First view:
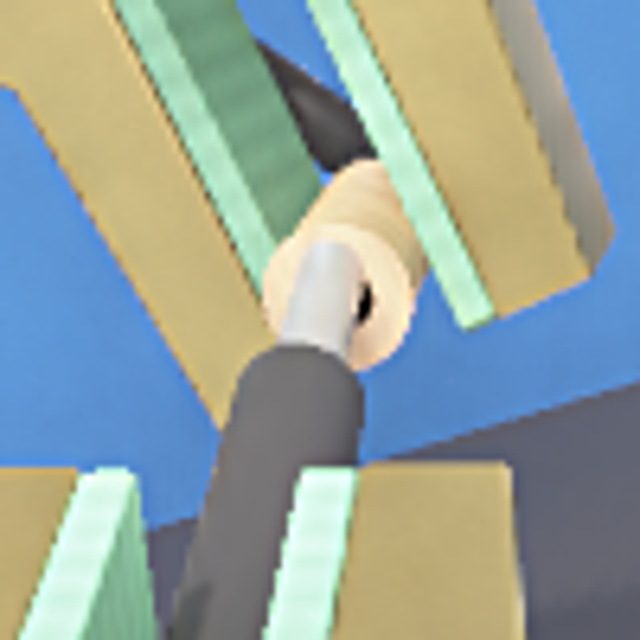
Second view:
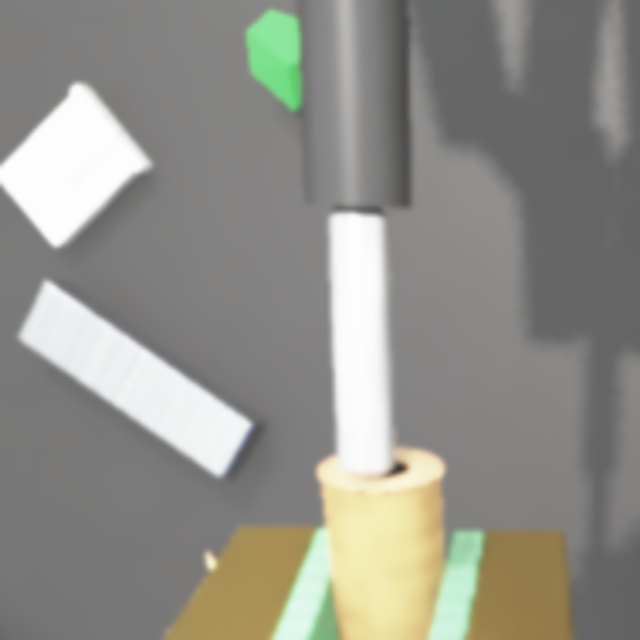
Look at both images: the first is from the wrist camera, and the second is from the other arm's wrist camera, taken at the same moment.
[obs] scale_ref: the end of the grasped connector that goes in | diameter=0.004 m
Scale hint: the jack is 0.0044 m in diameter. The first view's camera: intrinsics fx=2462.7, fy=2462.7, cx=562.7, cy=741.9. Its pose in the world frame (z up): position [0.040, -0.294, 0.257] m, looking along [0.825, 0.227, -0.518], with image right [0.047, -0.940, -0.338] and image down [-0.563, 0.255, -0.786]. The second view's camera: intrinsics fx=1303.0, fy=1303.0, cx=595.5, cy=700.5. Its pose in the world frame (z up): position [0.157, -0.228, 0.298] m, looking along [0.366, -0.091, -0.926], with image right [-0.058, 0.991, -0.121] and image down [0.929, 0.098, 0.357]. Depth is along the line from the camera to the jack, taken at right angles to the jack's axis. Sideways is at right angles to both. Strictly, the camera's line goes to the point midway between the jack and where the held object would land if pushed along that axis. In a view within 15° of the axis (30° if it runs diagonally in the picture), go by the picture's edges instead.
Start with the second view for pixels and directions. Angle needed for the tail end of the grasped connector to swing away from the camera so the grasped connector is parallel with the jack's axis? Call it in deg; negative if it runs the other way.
-9
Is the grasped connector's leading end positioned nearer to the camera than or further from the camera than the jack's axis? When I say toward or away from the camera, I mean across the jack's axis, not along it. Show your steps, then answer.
The second view: tip at (366, 473), jack at (380, 469)
The first view: tip at (331, 267), jack at (337, 298)
Let g be the gap along the axis, d the offset away from the second view's camera, and s the offset to the right in the second view
s ≈ -1.0 mm
In the second view it looks -0.2 mm out along the axis: 0.94 g + 0.34 d = -0.2
In the first view it looks -1.2 mm across the axis (right is positive): 0.92 d - 0.39 s = -1.2
Solving: g = 0.4 mm, d = -1.7 mm
Answer: nearer
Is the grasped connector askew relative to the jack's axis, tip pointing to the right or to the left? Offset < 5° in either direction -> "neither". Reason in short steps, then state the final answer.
Tip at (366, 473)
20 mm back along its center line: (357, 174)
If it were straight, that would be at (341, 177)
The difference has a component of 16.1 px to the right
At about 15.5 px/mm, that's 16.1 / 15.5 = 1.0 mm
Its tail end leans asin(1.0 / 20) = 3° that way, so its tip points to the left
Answer: neither
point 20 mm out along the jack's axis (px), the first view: (280, 398)
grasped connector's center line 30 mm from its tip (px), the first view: (275, 511)
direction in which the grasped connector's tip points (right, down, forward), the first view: [0.02, -0.57, 0.82]
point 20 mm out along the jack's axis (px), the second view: (358, 178)
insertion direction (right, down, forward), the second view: [-0.01, 0.87, 0.50]
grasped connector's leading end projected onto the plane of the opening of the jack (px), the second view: (367, 478)
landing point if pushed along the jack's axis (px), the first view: (332, 265)
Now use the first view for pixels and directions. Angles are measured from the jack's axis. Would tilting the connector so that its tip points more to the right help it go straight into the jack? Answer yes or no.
yes
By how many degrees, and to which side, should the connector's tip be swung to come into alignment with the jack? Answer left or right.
7 degrees, right
